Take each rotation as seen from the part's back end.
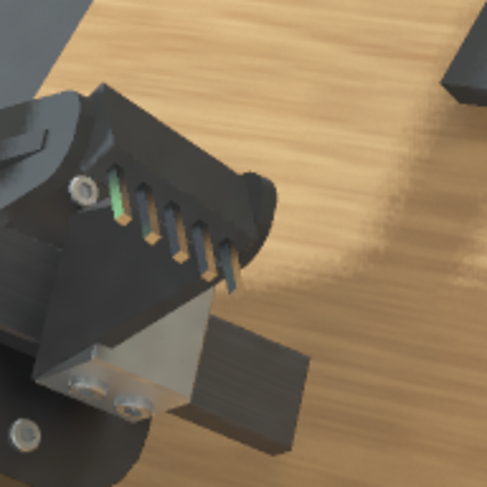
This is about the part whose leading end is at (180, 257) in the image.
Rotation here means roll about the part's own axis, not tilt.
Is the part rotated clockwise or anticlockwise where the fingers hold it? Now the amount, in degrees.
10.0° anticlockwise

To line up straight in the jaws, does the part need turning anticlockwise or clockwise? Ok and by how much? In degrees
10.0° clockwise
